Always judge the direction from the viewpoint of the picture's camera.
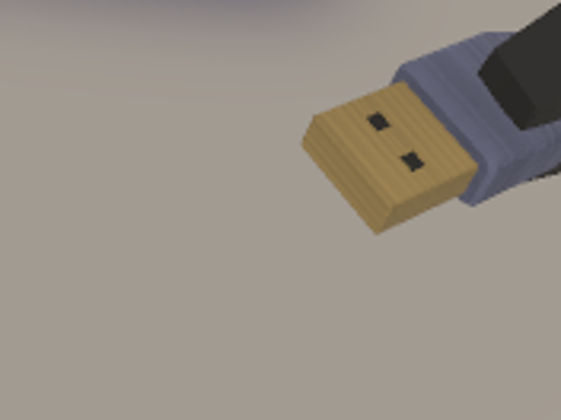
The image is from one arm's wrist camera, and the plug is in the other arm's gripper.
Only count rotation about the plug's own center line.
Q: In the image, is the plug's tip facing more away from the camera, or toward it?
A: Toward
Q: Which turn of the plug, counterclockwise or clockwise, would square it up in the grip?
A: Clockwise
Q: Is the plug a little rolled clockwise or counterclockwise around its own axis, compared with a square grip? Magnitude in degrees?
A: Counterclockwise, 8°
